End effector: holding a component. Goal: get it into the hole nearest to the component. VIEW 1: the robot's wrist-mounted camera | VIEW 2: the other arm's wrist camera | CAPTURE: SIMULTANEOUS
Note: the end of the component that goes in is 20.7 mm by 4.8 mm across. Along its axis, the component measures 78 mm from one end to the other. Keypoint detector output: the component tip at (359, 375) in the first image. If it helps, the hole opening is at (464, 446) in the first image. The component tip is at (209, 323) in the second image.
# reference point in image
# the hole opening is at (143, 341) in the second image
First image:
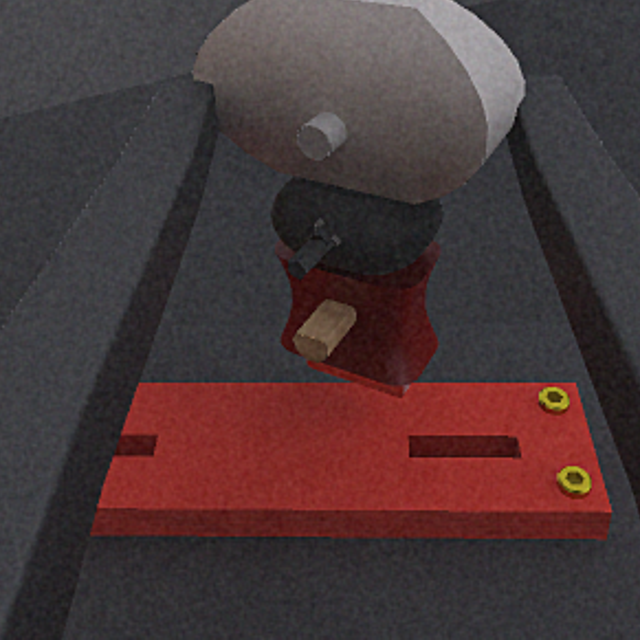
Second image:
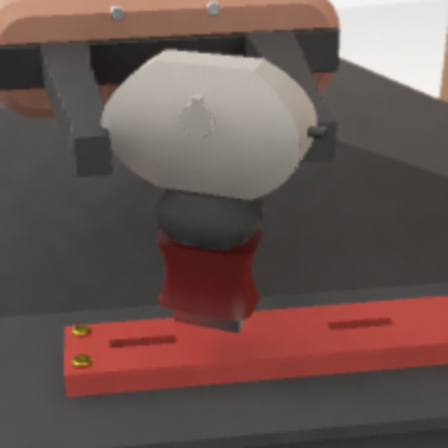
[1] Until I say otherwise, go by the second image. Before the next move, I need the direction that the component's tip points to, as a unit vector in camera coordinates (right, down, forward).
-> [0.01, 0.79, 0.61]
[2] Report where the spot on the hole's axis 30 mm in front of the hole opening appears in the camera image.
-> (137, 252)
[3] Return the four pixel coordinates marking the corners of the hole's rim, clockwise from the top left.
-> (109, 340), (175, 334), (177, 342), (109, 348)
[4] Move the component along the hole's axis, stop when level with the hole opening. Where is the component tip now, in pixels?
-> (209, 350)
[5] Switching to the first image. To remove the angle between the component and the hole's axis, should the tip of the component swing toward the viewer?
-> no
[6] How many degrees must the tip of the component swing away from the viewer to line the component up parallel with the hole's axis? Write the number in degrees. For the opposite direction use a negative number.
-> 4.8
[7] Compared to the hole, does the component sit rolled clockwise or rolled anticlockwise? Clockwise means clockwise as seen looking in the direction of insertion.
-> clockwise
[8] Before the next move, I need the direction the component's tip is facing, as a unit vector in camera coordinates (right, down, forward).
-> [0.03, 0.91, 0.42]
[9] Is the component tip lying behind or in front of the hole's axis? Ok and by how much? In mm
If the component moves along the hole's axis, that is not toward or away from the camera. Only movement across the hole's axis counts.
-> 7.5 mm behind
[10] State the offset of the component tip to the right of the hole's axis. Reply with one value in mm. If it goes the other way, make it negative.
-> -20.3
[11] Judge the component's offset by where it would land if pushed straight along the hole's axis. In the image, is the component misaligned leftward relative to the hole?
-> Yes
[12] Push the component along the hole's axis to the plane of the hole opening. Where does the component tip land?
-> (360, 409)
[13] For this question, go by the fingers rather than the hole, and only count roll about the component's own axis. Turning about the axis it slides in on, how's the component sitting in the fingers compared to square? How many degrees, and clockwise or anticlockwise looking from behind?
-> 26.5 degrees clockwise
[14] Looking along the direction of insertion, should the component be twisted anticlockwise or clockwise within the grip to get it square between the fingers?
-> anticlockwise
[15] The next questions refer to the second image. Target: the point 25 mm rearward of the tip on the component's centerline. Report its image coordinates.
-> (209, 249)
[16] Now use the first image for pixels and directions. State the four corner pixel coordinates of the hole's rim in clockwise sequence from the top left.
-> (408, 435), (517, 436), (521, 458), (409, 457)
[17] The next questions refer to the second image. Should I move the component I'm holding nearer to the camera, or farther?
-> I should move it farther.
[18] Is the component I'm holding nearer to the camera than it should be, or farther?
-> It's nearer than it should be.
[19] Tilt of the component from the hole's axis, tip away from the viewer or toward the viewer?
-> away
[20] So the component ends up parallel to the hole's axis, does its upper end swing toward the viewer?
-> no
